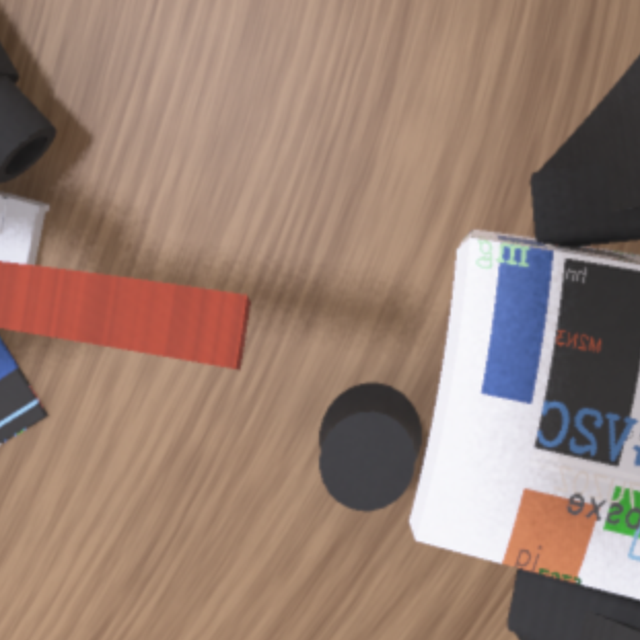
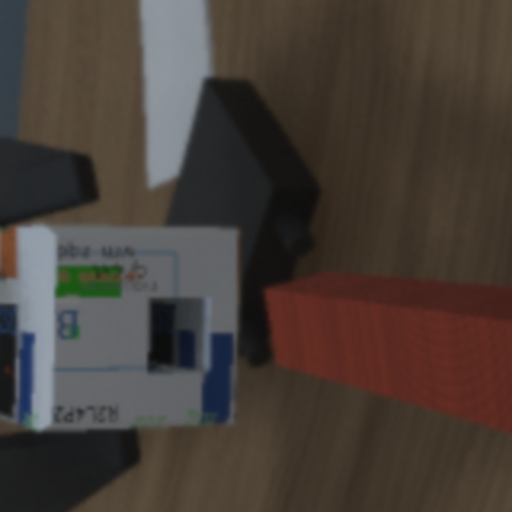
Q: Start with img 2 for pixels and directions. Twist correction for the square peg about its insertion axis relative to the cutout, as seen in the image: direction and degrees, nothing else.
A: clockwise 13°
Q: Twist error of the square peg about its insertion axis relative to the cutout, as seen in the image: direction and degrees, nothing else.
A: counterclockwise 13°
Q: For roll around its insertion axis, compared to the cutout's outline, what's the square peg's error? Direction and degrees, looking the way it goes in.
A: Counterclockwise 13°
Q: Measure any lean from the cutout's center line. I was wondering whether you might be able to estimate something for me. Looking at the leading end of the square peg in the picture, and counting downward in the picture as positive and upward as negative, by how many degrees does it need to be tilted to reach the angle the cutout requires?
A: +2°
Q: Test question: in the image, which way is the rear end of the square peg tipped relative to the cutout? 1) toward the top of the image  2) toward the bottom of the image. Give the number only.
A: 2
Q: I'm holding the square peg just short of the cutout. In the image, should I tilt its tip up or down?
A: Down
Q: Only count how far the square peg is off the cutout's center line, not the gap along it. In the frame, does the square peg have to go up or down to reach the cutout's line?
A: It has to go down in the frame.
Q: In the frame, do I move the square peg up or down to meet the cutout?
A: down
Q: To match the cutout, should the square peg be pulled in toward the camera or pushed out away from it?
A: Pulled in
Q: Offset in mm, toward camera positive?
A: -2.2 mm
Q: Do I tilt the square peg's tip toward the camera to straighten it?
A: Yes.
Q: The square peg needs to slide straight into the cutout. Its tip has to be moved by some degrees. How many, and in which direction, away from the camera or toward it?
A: 12 degrees, toward the camera.
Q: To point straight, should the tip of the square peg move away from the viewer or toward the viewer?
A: toward
